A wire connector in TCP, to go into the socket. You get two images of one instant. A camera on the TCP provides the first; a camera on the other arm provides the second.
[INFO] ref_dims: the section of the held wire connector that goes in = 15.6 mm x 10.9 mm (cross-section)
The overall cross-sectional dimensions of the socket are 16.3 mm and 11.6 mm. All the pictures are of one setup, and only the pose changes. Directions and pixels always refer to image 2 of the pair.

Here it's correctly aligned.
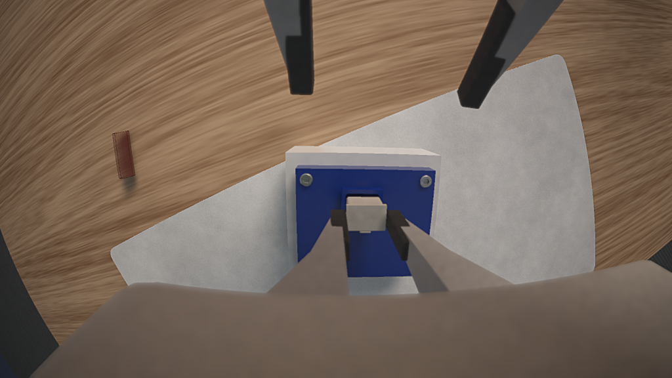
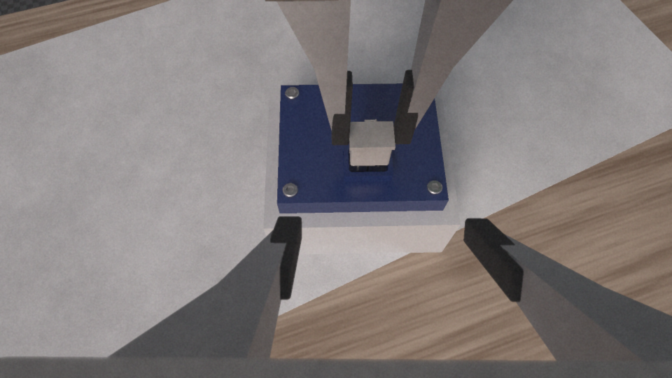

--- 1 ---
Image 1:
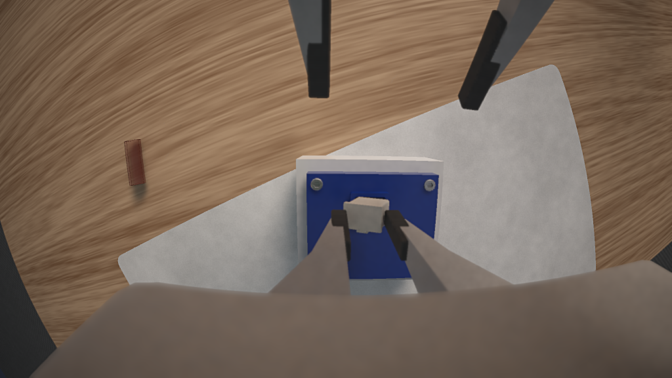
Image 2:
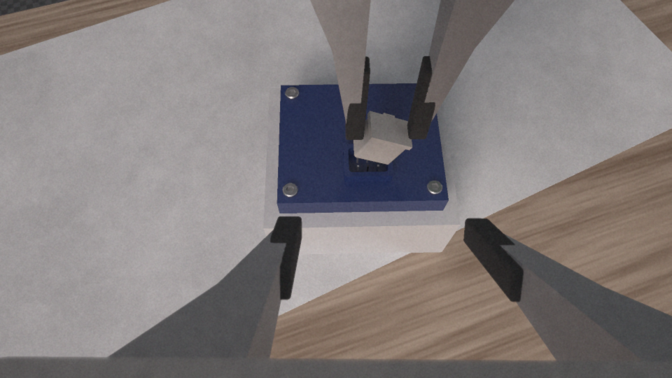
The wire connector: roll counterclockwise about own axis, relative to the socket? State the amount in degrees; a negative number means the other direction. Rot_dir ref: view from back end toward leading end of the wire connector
0

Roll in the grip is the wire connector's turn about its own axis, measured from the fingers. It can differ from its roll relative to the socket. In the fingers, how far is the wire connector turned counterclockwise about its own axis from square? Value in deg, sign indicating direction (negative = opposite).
0

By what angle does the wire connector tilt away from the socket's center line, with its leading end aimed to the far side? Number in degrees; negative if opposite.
-6

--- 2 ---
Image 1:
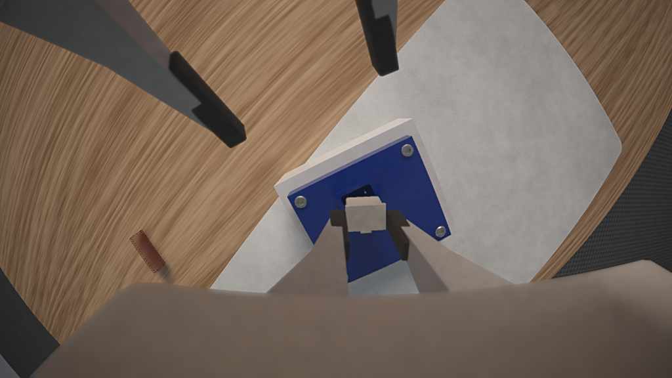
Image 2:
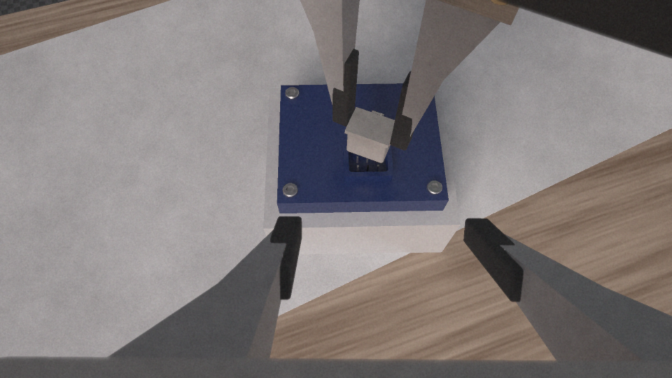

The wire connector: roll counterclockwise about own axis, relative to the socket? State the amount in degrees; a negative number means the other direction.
-24

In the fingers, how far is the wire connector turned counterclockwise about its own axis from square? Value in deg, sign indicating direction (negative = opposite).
3

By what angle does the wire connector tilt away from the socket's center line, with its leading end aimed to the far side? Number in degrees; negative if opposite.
0

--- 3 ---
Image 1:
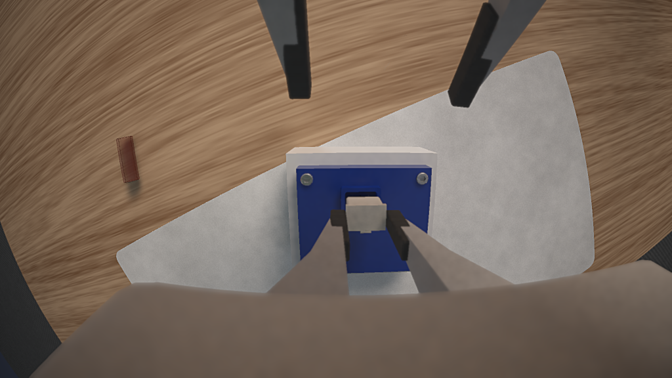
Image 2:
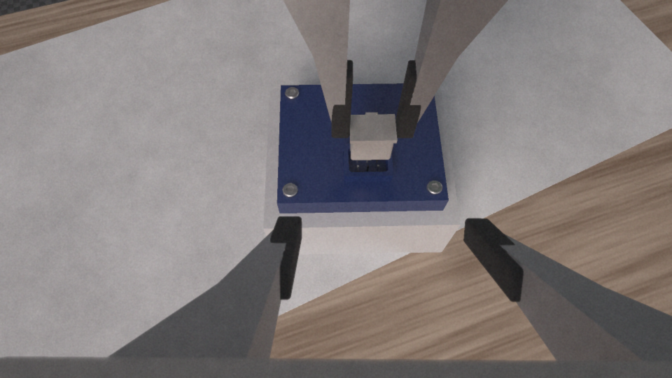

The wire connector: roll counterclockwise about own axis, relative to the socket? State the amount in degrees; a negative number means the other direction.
0

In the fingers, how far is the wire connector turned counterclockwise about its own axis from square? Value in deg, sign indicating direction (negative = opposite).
1

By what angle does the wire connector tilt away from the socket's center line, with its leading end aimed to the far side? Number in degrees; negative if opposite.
0

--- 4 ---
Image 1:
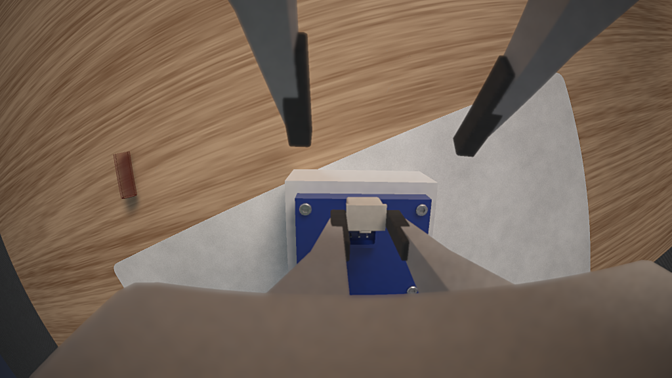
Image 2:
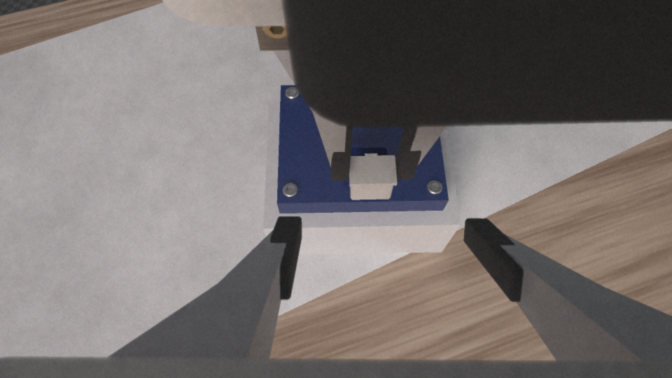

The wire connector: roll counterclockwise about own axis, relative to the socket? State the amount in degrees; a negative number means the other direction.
0

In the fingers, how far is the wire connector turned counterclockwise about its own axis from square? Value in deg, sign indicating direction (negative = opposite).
0

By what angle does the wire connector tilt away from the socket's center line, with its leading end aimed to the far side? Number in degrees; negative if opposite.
1

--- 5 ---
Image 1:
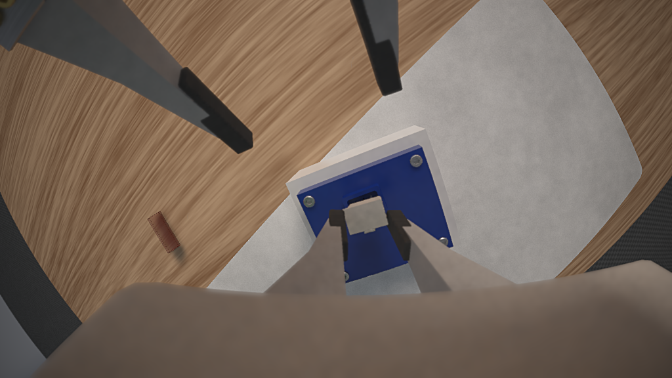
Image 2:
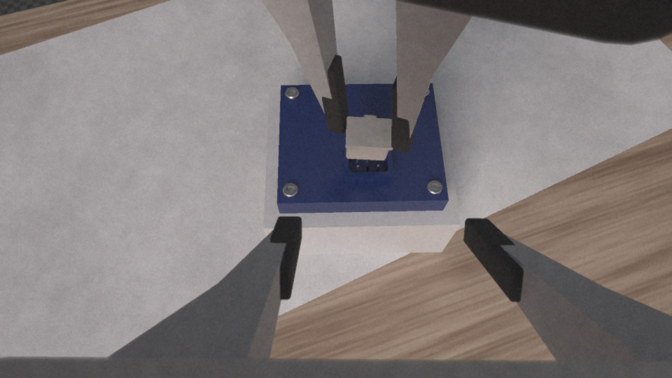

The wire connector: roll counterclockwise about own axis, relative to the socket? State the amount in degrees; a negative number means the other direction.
-4

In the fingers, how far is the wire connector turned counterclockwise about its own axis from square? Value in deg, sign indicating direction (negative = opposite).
18

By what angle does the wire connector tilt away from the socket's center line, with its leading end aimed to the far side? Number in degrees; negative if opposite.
10
